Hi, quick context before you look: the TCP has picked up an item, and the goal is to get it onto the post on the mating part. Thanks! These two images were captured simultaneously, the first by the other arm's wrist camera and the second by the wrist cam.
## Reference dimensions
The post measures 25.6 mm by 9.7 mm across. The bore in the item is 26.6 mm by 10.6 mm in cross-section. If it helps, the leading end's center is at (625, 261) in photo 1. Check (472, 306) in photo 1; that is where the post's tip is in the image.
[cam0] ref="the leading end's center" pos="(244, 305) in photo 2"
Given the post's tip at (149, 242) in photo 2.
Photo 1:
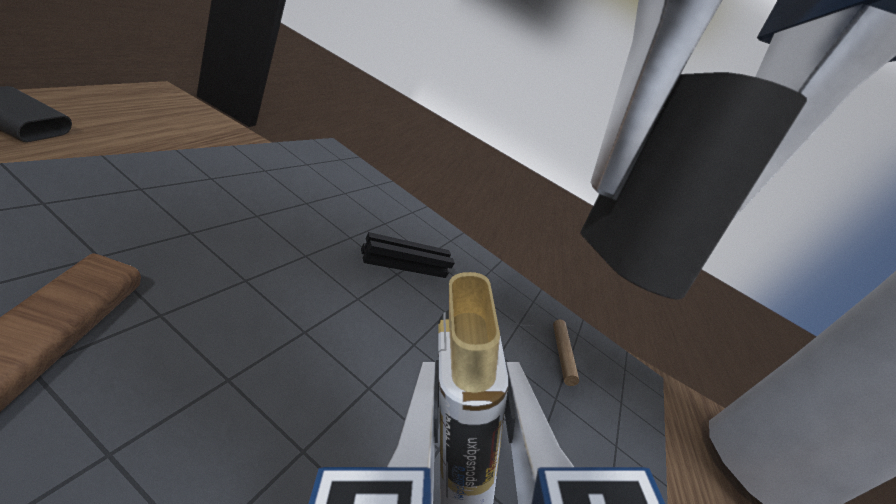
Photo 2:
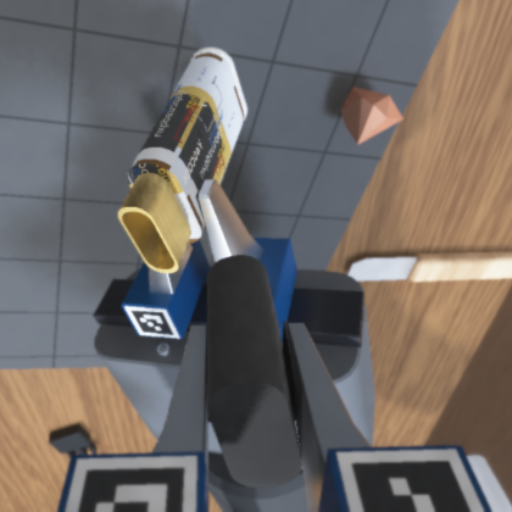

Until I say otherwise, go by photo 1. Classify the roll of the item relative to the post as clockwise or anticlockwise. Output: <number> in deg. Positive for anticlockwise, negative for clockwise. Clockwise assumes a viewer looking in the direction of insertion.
-3
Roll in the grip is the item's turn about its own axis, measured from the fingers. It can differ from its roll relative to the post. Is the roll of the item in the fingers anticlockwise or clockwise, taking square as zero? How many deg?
12° anticlockwise
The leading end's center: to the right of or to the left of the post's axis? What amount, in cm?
2.84 cm right
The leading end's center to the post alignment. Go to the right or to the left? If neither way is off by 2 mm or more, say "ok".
left
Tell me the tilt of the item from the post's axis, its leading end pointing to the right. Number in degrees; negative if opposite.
-15
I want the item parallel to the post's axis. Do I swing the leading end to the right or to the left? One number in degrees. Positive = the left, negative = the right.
-15
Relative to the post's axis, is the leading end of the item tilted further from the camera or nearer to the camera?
nearer
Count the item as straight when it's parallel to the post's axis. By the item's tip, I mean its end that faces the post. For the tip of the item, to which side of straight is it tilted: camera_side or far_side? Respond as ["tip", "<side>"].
["tip", "camera_side"]
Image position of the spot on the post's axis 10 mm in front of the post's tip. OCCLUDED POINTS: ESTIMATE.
(474, 269)
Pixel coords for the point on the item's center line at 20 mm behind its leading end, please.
(679, 161)
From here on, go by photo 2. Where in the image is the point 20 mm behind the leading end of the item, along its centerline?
(251, 378)
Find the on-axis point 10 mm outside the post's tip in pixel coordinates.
(135, 272)
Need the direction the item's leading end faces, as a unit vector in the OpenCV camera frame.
[-0.01, -0.51, 0.86]
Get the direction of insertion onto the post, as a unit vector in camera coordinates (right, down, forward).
[0.25, -0.70, 0.67]
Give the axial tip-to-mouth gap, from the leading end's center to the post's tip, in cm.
1.48
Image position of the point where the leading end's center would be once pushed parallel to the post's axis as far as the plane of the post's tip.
(258, 254)
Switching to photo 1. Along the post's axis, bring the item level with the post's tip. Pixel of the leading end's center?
(608, 318)
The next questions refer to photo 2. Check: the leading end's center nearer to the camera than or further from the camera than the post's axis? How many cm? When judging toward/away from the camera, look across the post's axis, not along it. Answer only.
1.07 cm nearer
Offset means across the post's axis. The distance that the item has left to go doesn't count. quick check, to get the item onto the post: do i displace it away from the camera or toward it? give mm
away from the camera, 10.7 mm
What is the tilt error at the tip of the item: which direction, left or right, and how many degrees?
Left, 11°
